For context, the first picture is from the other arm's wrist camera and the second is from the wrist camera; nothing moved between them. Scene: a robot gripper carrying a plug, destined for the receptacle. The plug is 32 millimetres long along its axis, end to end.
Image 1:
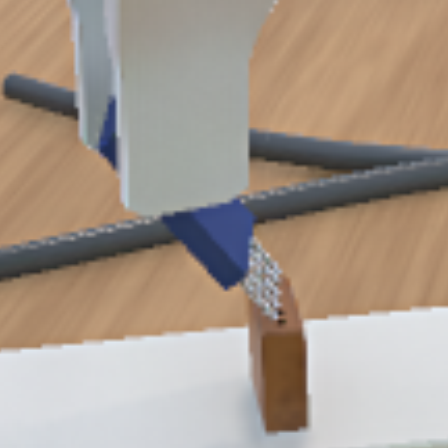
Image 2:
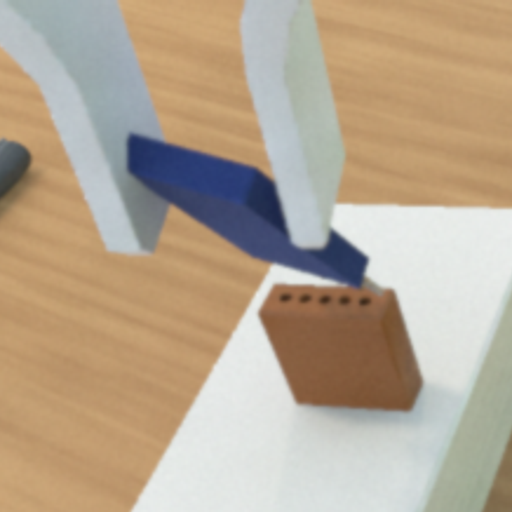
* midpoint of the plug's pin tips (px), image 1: (277, 295)
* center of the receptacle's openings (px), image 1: (274, 303)
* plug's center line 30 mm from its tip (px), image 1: (126, 125)
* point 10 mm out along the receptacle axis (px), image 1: (271, 233)
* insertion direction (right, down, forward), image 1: [0.07, 0.86, 0.50]
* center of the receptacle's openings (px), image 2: (324, 298)
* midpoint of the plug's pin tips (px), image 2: (342, 280)
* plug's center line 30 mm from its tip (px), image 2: (198, 177)
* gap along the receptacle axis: 2.7 mm
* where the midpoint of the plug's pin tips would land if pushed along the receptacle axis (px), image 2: (348, 299)
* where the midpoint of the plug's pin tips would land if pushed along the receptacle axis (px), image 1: (278, 314)

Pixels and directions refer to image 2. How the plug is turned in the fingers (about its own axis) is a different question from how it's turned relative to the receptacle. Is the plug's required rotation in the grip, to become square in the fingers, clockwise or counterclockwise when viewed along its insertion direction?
Counterclockwise

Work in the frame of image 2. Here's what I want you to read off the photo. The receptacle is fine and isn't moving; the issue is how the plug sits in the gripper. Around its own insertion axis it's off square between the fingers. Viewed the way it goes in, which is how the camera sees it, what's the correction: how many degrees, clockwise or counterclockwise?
21 degrees counterclockwise

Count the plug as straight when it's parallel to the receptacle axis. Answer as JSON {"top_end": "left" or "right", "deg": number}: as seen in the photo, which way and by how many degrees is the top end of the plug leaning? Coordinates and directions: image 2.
{"top_end": "left", "deg": 18}

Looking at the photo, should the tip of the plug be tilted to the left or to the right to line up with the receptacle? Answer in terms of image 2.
To the left.

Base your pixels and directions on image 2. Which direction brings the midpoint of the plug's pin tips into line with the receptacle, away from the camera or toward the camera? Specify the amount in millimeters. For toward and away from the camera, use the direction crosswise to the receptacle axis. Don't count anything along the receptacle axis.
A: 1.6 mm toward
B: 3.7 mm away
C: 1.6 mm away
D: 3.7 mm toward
C

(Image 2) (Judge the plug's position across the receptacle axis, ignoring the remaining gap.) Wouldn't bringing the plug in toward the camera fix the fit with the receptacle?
No

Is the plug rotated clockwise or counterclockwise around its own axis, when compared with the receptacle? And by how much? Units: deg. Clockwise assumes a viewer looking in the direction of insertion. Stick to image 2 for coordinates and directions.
clockwise, 13°

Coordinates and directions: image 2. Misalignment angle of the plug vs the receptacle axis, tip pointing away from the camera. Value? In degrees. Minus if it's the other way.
30

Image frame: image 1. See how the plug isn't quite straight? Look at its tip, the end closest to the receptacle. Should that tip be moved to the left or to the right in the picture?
Left
